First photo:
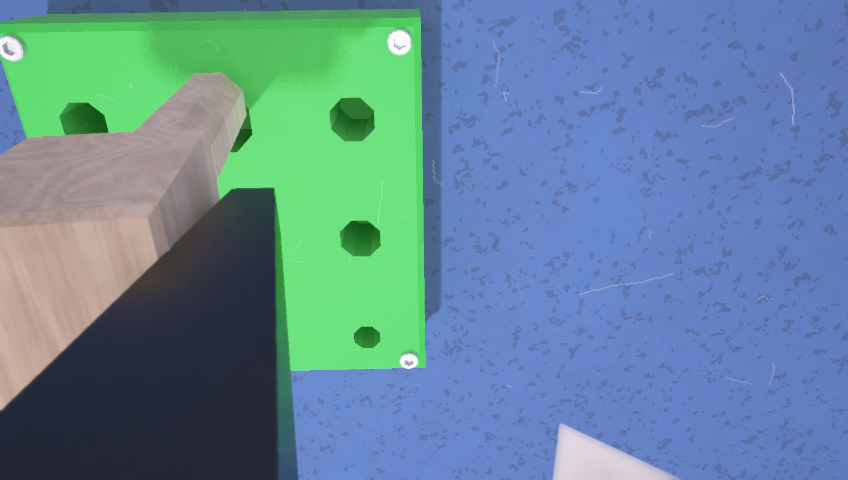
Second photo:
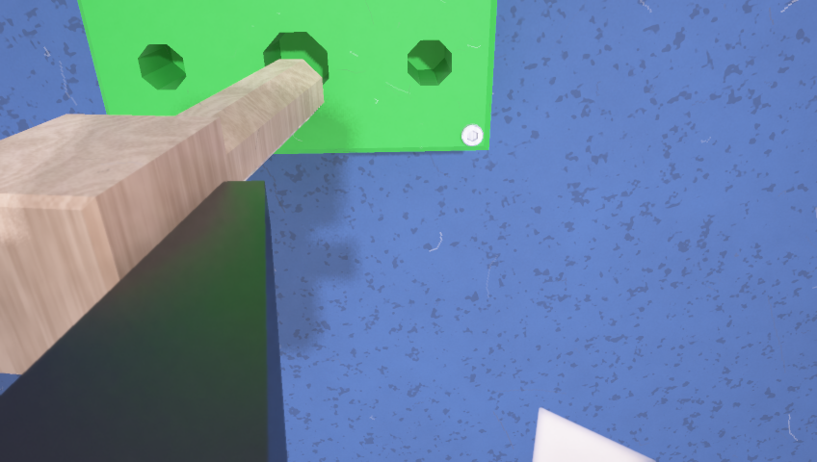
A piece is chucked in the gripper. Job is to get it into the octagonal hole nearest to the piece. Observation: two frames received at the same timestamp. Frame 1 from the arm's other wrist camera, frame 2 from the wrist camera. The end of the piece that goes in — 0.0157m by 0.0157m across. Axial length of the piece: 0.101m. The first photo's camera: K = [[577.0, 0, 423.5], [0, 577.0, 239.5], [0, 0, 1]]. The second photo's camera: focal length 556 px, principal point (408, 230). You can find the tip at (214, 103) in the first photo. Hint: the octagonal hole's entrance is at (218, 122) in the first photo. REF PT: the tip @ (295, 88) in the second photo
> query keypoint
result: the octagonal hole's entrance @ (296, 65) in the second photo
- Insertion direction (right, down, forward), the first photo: [-0.02, -0.45, 0.89]
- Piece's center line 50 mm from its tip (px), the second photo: (216, 147)
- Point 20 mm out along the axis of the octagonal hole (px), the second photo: (283, 80)
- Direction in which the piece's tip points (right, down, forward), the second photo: [0.12, -0.45, 0.89]
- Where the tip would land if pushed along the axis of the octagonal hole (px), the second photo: (296, 86)
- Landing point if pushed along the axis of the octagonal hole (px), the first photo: (216, 101)
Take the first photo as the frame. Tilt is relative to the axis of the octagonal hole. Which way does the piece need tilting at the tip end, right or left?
Right
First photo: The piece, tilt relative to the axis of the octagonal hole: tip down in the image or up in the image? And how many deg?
0°
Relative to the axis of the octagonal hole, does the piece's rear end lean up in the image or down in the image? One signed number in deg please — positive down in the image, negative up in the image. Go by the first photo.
0
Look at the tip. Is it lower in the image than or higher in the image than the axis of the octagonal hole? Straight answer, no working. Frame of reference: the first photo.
Higher
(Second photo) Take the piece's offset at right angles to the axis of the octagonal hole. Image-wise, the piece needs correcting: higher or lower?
Higher
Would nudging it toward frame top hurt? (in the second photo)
No
